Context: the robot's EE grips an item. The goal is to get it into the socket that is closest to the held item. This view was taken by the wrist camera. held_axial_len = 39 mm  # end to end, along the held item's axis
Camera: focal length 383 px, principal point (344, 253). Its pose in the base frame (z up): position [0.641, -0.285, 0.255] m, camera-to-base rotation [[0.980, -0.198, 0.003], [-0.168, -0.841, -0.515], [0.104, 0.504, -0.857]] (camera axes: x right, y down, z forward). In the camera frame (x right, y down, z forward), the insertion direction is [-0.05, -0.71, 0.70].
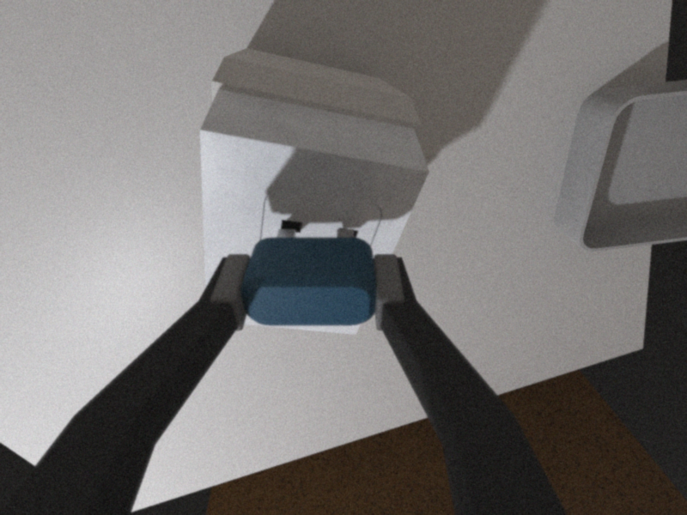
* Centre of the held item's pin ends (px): (316, 232)
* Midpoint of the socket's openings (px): (319, 230)
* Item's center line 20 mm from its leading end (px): (313, 266)
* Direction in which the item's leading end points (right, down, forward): [0.00, -0.61, 0.79]
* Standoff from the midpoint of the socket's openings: 2.1 mm
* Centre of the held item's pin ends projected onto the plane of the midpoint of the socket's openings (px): (316, 228)
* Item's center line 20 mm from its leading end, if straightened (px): (316, 271)
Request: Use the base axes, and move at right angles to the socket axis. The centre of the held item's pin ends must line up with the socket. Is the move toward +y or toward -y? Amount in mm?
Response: 0.9 mm -y
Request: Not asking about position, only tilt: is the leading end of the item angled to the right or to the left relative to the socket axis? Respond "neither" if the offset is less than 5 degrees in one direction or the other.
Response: neither
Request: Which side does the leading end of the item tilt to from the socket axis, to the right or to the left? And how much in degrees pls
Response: 3.0 degrees right
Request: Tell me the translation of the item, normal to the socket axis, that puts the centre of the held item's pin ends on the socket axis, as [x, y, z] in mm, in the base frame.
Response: [1.1, -0.9, -0.1]
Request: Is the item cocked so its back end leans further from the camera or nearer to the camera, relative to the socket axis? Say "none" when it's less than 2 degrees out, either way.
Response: Nearer
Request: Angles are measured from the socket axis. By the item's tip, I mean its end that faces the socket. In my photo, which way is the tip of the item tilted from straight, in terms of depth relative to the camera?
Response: Away from the camera
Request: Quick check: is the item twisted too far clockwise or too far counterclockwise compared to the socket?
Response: counterclockwise
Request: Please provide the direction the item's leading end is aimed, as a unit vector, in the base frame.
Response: [0.12, 0.11, -0.99]
